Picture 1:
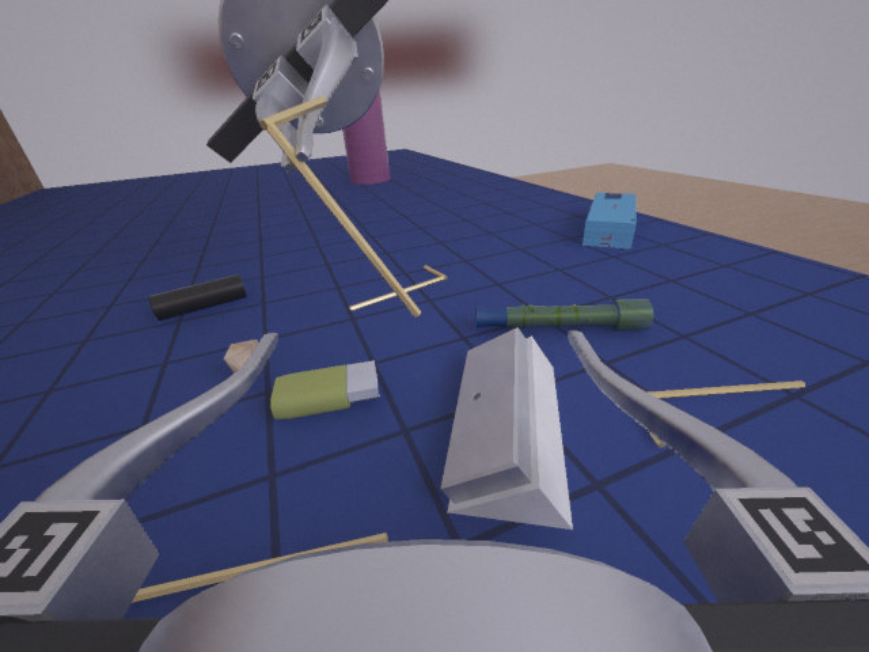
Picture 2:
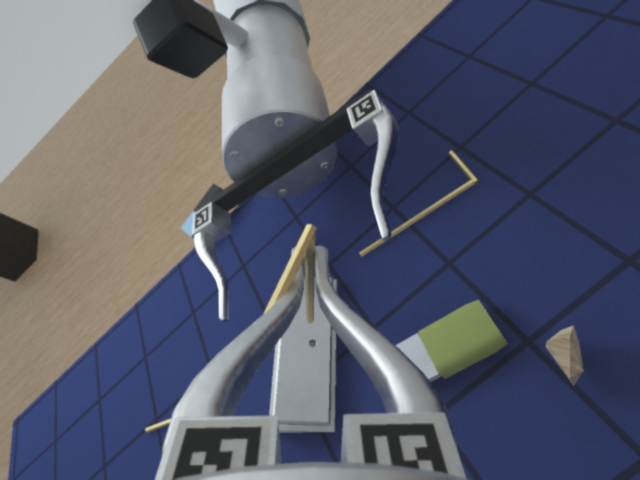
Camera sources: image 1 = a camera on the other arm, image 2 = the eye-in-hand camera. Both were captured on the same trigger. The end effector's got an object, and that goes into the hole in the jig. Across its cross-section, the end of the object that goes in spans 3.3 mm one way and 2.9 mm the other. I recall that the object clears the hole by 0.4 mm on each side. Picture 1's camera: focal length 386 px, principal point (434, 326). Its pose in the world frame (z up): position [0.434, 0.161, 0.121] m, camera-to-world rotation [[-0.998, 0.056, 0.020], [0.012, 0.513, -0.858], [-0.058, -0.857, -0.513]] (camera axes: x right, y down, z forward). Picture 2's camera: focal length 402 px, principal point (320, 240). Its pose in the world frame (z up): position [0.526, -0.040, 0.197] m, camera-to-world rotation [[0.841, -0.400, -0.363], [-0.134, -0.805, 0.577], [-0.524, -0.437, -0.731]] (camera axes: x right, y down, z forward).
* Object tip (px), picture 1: (417, 314)
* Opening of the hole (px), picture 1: (476, 396)
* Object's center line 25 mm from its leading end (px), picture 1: (375, 261)
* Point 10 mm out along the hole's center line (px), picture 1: (462, 378)
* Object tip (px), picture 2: (310, 320)
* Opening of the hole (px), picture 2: (312, 343)
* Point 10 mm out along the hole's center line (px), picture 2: (312, 337)
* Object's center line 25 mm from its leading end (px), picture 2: (310, 300)
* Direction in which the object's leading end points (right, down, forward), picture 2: [-0.02, 0.49, 0.87]
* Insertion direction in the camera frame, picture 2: [-0.02, 0.49, 0.87]
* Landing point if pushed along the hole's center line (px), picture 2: (310, 345)
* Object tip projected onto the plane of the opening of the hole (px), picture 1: (479, 392)
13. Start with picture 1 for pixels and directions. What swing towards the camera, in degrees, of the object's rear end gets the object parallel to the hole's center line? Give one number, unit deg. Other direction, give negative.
0
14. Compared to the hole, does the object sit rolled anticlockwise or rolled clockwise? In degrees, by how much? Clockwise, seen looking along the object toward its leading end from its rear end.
Unclear from this view: probably between 33 degrees clockwise and 6 degrees anticlockwise. I'd look again from closer, or from another side.
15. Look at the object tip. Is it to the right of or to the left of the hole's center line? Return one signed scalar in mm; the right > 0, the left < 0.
2
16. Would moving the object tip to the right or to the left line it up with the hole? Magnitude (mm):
2 mm left
